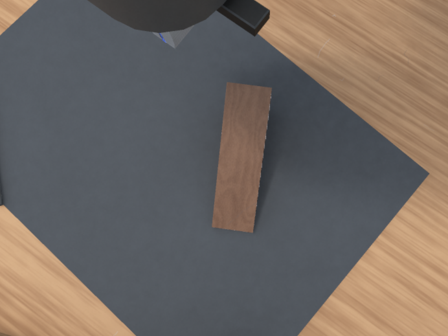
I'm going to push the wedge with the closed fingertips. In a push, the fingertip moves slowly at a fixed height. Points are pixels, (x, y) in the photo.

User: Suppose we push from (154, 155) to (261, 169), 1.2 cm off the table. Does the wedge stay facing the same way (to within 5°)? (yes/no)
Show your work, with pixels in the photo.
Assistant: In the photo, it goes mostly right.
The center of mass is at (243, 144).
The push's line passes below the center of mass.
Pushing right, below the center of mass, turns it counterclockwise.
Answer: no
